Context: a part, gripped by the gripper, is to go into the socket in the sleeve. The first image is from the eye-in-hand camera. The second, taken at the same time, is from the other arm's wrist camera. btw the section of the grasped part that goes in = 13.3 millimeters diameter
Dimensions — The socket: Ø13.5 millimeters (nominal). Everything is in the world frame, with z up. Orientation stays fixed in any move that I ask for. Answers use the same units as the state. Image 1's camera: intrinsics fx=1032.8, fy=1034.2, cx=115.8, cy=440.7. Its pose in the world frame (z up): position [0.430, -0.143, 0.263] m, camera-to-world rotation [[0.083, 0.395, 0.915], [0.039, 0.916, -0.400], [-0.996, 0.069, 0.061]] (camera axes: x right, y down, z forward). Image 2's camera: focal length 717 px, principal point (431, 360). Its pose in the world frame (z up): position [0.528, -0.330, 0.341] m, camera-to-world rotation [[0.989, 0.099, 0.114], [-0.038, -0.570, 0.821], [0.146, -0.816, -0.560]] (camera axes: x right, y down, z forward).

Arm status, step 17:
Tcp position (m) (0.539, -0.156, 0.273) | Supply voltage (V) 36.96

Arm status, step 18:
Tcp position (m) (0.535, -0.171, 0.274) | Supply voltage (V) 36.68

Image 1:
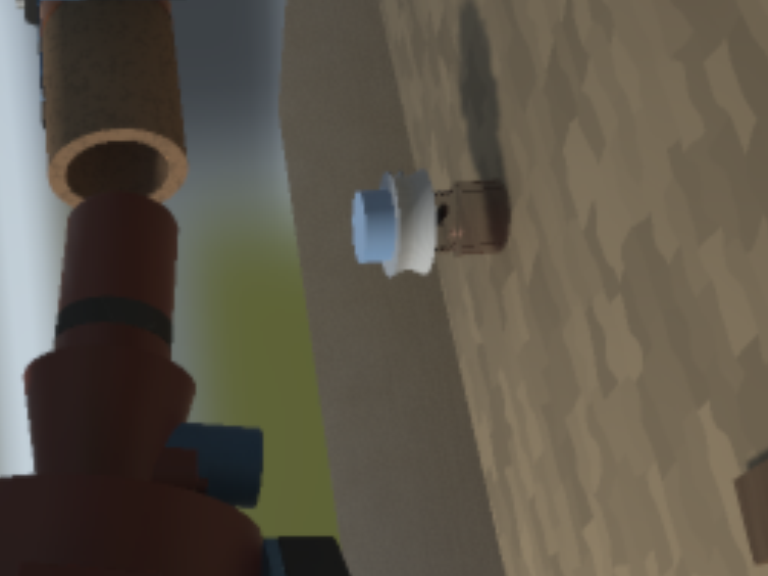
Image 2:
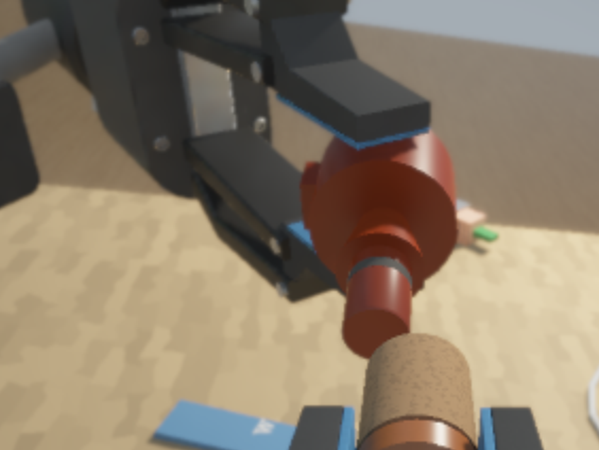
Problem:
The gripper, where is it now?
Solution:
(0.535, -0.171, 0.274)
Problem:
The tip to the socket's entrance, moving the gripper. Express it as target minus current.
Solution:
(0.008, -0.013, 0.001)
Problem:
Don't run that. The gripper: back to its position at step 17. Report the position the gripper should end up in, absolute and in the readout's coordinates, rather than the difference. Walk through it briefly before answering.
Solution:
Now at (0.535, -0.171, 0.274)
Move by (0.004, 0.015, -0.001)
x: 0.535 + 0.004 = 0.539
y: -0.171 + 0.015 = -0.156
z: 0.274 - 0.001 = 0.273
=> (0.539, -0.156, 0.273)
